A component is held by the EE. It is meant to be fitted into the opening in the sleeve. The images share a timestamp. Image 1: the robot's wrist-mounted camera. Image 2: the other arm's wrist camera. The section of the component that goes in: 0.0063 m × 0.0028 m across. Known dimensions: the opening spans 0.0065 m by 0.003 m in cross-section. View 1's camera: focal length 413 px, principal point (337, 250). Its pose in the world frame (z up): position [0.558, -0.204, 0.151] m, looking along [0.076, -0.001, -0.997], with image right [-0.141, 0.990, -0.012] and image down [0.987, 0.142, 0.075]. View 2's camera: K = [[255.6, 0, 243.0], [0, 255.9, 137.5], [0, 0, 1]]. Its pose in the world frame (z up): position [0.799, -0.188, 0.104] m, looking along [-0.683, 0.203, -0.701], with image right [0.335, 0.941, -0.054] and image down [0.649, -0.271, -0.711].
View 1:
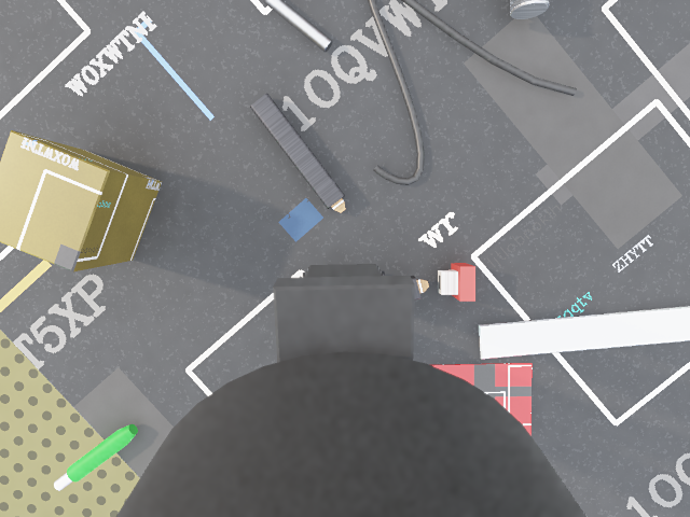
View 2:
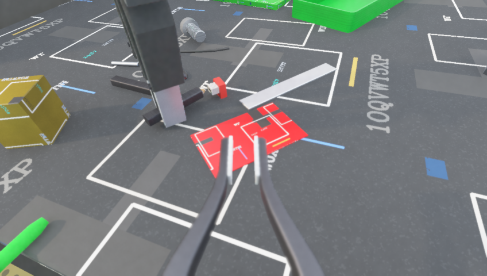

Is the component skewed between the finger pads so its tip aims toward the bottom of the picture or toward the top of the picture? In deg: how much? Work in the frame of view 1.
14° up
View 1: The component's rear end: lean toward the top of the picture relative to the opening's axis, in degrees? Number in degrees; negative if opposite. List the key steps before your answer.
Tip at (428, 283)
10 mm back along its center line: (407, 289)
If it were straight, that would be at (406, 284)
The difference has a component of 5.2 px toward the bottom of the picture
At about 2.18 px/mm, that's 5.2 / 2.18 = 2.4 mm
Its rear end leans asin(2.4 / 10) = 14° that way, so its tip points toward the top of the picture
Final answer: -14
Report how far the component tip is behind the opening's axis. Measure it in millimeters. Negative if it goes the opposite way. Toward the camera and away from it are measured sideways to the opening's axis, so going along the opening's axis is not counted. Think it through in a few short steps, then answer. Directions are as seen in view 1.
View 1: tip at (428, 283), opening at (439, 282)
View 2: tip at (204, 89), opening at (209, 89)
Let g be the gap along the axis, d the offset away from view 1's camera, and s the offset downward in view 1
s ≈ 0.6 mm
In view 1 it looks 5.1 mm out along the axis: 0.97 g + 0.22 d = 5.1
In view 2 it looks -1.9 mm across the axis (down is positive): 0.9 d + 0.43 s = -1.9
Solving: g = 5.8 mm, d = -2.4 mm
Final answer: -2.4
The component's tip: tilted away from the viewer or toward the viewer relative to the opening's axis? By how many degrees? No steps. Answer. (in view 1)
3° toward
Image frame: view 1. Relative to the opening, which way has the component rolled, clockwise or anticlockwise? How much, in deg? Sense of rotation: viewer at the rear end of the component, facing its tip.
Unclear from this view: probably between 29° clockwise and 8° anticlockwise. A closer look or another angle would help.
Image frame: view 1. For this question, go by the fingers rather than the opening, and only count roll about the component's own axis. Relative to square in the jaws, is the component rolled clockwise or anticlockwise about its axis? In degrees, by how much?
Hard to tell from this view: somewhere between 1° anticlockwise and 38° anticlockwise. A closer look or another angle would help.
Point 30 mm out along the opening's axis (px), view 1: (374, 283)
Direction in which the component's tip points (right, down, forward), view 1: [0.96, -0.26, -0.04]
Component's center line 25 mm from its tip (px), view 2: (183, 101)
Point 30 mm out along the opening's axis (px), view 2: (181, 99)
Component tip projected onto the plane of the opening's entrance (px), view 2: (209, 87)
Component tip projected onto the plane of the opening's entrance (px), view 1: (440, 283)
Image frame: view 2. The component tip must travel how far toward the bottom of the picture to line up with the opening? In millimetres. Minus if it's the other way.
+1.9
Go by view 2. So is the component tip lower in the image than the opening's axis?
No
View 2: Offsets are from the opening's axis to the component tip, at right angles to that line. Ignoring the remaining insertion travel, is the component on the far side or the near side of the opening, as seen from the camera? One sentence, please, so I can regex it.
It is on the near side.
